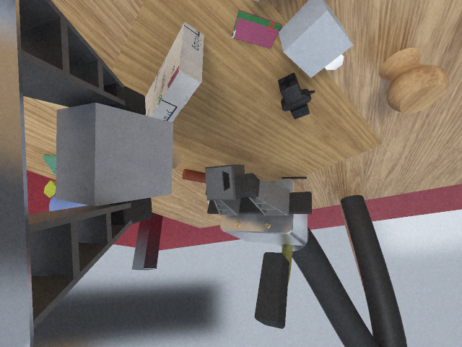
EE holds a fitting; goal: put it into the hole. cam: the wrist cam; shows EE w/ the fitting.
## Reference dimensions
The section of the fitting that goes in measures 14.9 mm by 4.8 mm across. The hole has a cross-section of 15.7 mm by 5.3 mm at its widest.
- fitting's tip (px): (180, 159)
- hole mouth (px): (226, 180)
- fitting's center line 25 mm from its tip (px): (145, 157)
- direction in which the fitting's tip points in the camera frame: [0.46, -0.01, 0.89]
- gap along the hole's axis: 52.3 mm
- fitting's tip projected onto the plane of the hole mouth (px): (224, 161)
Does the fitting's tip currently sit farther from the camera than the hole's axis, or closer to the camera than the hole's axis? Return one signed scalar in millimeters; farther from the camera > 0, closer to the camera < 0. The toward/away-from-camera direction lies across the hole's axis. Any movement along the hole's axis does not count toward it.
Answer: +0.8
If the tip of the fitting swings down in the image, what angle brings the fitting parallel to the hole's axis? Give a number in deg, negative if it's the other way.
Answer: 0.0
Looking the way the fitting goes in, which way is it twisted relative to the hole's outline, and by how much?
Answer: Clockwise, 6.5°
